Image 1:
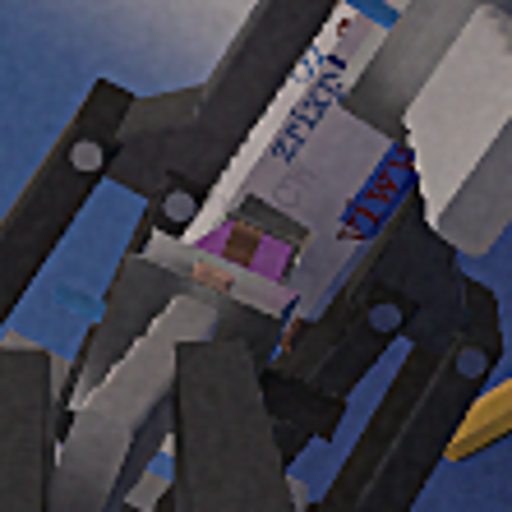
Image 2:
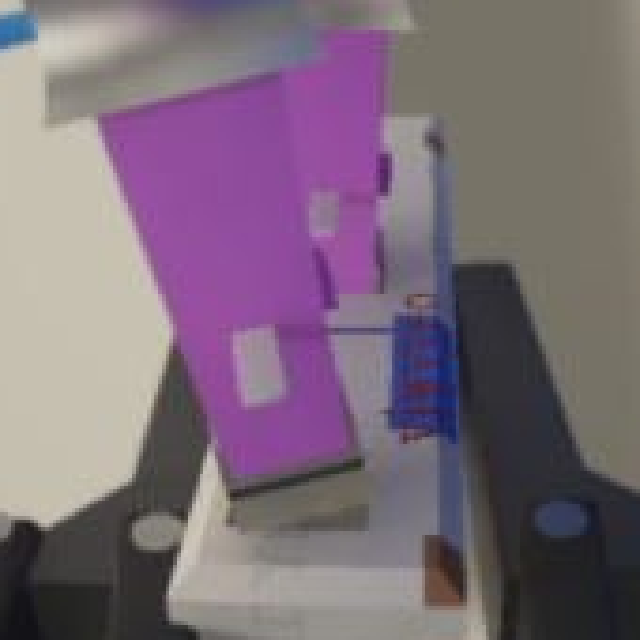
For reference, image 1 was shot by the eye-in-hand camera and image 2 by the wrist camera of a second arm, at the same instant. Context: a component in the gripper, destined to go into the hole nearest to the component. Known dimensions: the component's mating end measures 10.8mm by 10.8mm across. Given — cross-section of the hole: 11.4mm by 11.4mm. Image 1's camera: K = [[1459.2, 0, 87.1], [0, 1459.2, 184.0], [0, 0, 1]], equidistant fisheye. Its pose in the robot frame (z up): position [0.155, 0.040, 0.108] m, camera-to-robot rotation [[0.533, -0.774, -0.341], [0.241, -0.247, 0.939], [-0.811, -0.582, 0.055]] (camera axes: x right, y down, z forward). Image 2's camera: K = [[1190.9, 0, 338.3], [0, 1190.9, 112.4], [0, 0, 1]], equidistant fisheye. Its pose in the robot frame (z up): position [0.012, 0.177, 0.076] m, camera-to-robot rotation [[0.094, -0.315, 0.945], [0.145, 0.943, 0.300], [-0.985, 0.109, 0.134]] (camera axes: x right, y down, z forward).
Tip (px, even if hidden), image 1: (254, 259)
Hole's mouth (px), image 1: (261, 244)
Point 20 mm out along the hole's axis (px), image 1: (256, 300)
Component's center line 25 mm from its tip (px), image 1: (216, 309)
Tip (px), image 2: (299, 483)
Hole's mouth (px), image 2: (301, 487)
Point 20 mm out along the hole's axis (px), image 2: (291, 274)
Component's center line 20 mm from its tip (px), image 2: (238, 266)
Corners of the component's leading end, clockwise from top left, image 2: (234, 466), (351, 436), (371, 501), (243, 534)
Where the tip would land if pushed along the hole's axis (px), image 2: (300, 500)
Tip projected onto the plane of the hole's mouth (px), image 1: (254, 254)
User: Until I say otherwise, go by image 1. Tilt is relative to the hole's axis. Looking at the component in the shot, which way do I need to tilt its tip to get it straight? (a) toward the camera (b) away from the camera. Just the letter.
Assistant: a
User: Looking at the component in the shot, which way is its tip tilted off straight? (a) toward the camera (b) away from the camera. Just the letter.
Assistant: b
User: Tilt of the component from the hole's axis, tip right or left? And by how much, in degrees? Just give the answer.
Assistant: 9 degrees right
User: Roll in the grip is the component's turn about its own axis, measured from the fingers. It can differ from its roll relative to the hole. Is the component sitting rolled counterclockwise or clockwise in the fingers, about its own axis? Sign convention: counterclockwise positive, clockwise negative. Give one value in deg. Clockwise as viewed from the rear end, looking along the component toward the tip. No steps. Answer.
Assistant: -22
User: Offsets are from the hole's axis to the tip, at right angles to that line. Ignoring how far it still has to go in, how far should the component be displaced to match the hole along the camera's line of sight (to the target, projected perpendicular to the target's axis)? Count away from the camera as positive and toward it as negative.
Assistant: -2 mm
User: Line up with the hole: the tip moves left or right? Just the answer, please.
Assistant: Right
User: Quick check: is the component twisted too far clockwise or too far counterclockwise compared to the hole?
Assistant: counterclockwise
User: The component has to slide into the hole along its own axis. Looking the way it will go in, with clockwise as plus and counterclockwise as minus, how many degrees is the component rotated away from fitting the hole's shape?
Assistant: -12°
